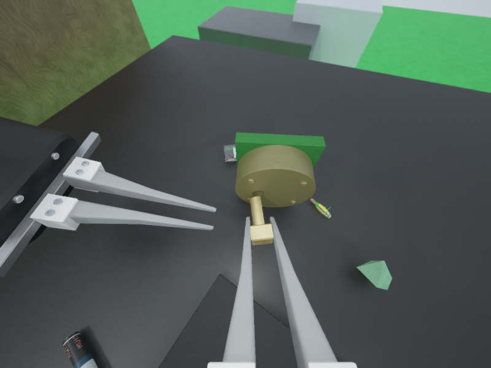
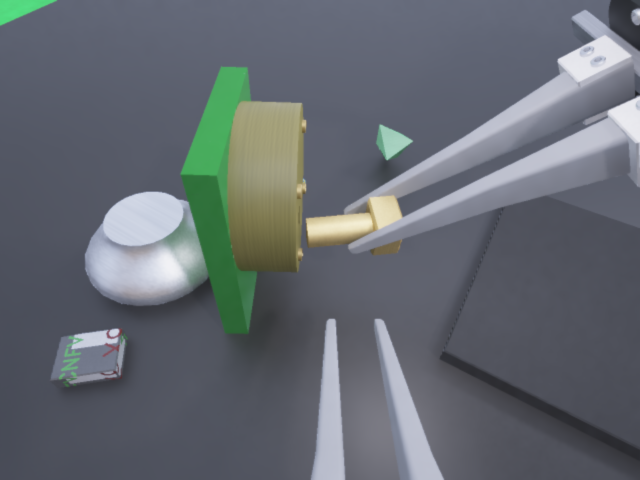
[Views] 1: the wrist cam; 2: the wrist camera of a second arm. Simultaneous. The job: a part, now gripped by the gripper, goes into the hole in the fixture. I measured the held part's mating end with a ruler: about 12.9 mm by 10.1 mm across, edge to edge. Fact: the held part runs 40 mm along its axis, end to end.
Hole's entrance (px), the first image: [259, 194]
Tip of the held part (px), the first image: [256, 199]
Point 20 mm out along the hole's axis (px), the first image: [258, 214]
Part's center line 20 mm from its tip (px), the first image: [259, 219]
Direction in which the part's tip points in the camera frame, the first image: [-0.09, -0.85, 0.52]
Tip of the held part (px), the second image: [306, 232]
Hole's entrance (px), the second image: [299, 221]
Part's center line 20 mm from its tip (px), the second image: [352, 228]
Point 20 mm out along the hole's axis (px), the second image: [346, 222]
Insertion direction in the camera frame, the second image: [-1.00, -0.03, -0.01]
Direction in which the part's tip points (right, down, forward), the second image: [-0.99, 0.09, -0.11]
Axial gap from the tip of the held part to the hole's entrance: 3.4 mm
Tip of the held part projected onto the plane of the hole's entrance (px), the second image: [298, 232]
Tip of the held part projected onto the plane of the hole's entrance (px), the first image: [256, 196]
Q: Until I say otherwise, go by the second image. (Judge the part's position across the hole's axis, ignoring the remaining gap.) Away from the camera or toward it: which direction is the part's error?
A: Away from the camera.
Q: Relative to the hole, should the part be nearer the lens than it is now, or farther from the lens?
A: Nearer
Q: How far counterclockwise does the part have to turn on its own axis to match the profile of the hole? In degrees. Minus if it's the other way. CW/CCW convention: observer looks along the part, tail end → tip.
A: -5
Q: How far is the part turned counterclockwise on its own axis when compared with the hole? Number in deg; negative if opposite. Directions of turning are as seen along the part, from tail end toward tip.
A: 5
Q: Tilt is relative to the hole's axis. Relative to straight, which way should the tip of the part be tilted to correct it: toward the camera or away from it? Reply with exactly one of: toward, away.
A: away
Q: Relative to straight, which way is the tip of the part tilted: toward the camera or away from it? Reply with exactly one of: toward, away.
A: toward
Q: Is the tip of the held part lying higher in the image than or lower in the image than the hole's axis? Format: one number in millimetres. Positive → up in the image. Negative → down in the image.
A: -4.9
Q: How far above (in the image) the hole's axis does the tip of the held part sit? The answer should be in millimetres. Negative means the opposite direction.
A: -4.9
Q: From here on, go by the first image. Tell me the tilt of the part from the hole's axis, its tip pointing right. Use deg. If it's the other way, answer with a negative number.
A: -9
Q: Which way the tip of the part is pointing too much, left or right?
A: It points too much to the left.
